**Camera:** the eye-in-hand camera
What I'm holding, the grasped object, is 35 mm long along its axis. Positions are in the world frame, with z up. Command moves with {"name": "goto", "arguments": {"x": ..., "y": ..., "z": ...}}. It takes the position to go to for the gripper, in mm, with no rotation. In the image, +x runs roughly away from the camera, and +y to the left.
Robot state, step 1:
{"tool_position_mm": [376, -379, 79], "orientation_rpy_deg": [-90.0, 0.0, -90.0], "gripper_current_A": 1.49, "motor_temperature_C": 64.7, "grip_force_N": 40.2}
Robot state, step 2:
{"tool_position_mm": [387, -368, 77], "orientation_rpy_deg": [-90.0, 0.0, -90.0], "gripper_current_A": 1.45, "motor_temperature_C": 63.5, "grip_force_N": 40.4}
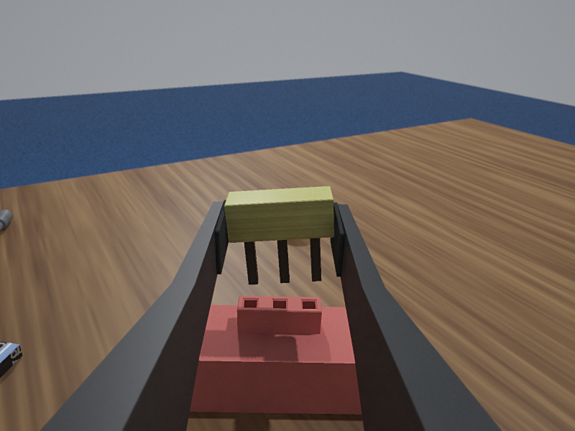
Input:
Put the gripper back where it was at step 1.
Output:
{"name": "goto", "arguments": {"x": 376, "y": -379, "z": 79}}
